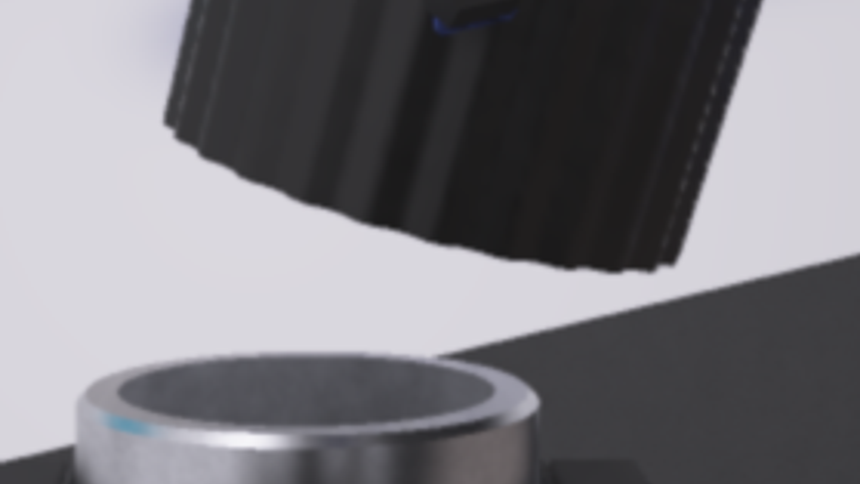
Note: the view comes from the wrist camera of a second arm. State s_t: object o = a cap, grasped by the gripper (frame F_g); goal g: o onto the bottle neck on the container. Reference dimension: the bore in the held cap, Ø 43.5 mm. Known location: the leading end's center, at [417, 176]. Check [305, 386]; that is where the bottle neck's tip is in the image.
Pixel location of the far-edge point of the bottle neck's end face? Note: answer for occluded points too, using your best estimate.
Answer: [312, 350]
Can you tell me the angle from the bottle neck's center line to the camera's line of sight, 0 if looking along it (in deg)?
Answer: 79 degrees
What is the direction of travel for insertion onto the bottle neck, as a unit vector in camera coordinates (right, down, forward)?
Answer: [0.01, 1.00, 0.01]
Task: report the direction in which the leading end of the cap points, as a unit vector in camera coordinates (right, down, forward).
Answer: [-0.24, 0.95, 0.21]
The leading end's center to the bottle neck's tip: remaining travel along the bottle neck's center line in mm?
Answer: 19.0 mm
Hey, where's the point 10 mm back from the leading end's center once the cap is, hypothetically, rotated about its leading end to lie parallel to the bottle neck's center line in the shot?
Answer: [416, 66]
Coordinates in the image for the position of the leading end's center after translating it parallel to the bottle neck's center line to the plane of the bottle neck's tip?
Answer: [419, 385]
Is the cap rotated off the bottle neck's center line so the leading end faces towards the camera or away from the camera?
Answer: Away
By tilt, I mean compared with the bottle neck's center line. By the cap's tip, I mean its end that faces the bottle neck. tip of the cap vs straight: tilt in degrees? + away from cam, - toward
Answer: +10°
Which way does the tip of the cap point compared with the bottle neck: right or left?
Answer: Left
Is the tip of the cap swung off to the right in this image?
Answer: No.
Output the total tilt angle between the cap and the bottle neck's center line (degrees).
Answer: 18 degrees
